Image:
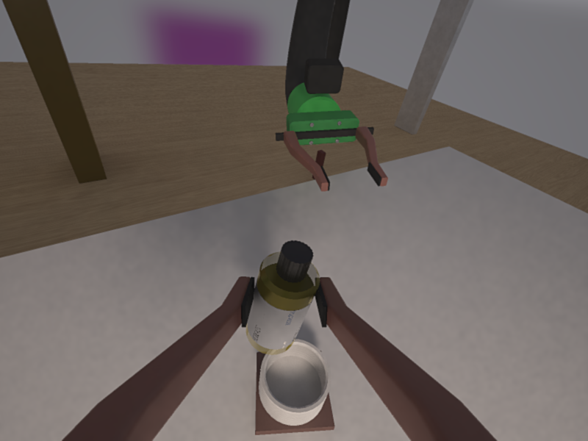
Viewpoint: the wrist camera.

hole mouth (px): [296, 371]
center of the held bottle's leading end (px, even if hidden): [270, 331]
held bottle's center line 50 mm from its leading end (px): [290, 272]
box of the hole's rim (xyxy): [265, 343, 326, 406]
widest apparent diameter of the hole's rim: 64 px
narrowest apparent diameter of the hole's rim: 59 px
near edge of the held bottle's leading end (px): [265, 351]
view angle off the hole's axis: 27°
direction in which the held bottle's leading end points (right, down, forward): [-0.23, 0.78, 0.59]
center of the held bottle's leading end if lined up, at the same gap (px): [303, 344]
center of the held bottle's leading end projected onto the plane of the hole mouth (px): [266, 359]

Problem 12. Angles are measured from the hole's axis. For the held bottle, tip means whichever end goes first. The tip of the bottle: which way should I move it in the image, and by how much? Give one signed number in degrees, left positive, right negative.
-6°

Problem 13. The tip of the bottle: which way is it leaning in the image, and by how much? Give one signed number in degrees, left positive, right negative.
6°

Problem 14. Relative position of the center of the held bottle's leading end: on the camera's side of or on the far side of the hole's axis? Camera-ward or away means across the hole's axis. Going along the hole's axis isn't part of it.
far side

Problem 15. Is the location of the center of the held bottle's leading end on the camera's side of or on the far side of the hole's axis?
far side

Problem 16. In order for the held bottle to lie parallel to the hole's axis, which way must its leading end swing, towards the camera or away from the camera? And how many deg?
towards, 1°
